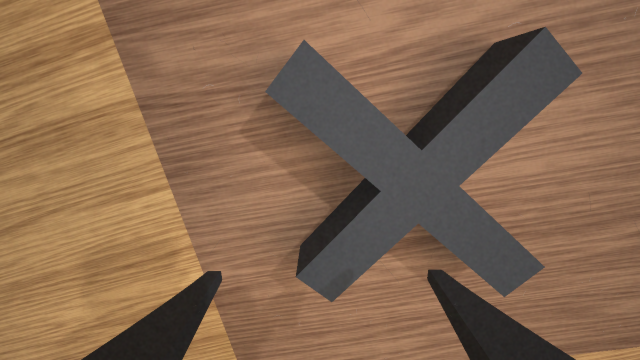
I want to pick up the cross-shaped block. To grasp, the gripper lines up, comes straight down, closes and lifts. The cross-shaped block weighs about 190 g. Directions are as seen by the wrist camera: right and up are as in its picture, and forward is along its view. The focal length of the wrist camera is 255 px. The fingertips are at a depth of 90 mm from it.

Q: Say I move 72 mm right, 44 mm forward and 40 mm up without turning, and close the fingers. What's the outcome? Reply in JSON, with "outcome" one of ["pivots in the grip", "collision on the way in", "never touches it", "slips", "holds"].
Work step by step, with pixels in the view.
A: Open fingertips: (390, 167) and (529, 166)
Their height above the table: 10 mm
Way in: a finger hits the cross-shaped block at (400, 183).
Answer: {"outcome": "collision on the way in"}

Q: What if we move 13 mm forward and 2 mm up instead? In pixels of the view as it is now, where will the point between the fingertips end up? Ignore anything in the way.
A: (323, 256)

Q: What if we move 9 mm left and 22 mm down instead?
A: (297, 337)

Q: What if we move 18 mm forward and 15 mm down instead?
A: (323, 294)

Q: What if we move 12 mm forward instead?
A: (323, 263)

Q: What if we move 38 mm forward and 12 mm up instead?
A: (322, 222)

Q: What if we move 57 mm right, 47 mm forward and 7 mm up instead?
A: (427, 228)

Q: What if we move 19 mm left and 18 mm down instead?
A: (270, 325)

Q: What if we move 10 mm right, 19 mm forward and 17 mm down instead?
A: (345, 296)
